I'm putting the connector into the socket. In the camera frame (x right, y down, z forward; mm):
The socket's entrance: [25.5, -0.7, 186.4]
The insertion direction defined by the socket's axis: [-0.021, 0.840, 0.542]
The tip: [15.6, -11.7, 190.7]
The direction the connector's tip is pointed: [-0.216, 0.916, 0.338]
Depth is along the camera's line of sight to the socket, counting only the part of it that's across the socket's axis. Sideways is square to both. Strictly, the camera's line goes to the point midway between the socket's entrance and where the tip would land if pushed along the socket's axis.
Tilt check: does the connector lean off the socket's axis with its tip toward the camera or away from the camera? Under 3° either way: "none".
toward
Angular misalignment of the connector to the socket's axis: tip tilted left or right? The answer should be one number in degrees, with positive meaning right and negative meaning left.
-10
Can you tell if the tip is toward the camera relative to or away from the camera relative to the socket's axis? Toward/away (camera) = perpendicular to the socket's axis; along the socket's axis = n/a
away
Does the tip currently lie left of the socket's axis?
yes
